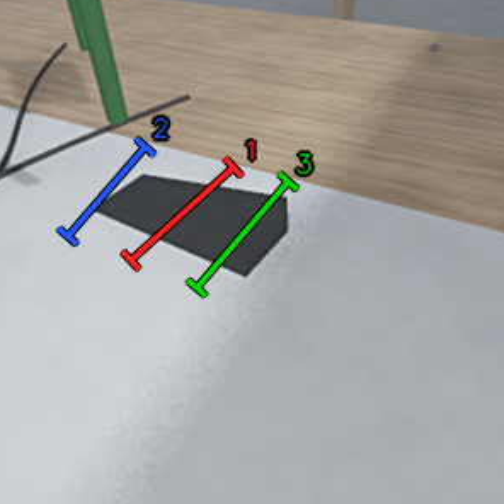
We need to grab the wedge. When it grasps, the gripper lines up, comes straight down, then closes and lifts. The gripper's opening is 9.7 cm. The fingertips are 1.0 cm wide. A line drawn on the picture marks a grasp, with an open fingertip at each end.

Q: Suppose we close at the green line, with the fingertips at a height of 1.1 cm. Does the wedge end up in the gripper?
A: Yes
